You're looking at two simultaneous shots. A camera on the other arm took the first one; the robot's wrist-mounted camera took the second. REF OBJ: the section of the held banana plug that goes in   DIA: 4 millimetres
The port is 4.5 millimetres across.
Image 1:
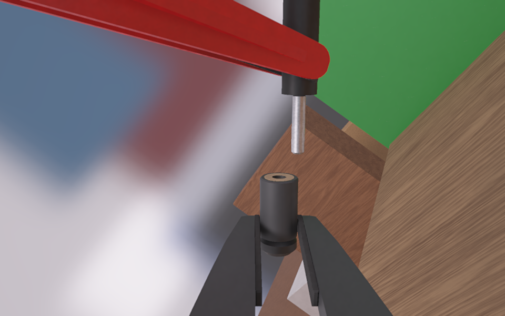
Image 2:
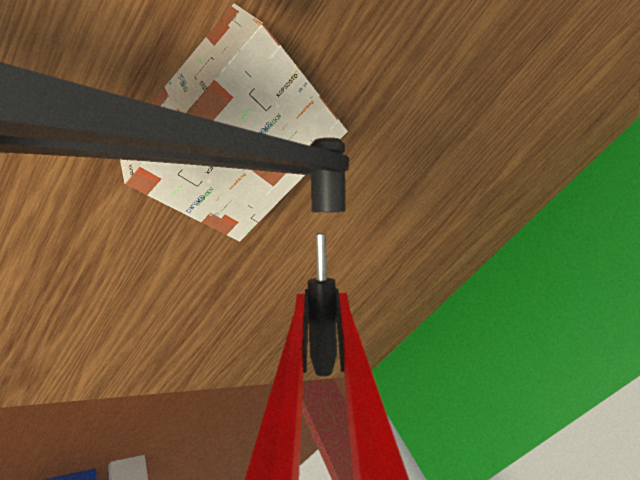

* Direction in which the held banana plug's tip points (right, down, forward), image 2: [-0.02, -0.99, -0.12]
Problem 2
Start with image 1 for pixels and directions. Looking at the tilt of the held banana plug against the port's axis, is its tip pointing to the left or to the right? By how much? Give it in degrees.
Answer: 0 deg
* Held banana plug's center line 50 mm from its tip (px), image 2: (323, 362)
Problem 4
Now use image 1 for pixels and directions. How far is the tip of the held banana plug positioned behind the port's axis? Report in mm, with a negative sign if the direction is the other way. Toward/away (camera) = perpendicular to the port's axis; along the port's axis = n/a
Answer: -0.5
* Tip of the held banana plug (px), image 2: (320, 232)
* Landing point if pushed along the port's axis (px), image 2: (319, 211)
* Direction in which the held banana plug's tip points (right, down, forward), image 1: [0.00, 0.98, 0.22]
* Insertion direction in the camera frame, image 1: [0.00, 0.98, 0.22]
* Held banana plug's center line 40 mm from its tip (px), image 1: (301, 16)
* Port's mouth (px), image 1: (279, 177)
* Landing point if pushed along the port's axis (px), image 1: (297, 177)
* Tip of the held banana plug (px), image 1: (297, 153)
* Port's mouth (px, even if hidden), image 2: (328, 212)
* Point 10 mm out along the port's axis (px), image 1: (279, 145)
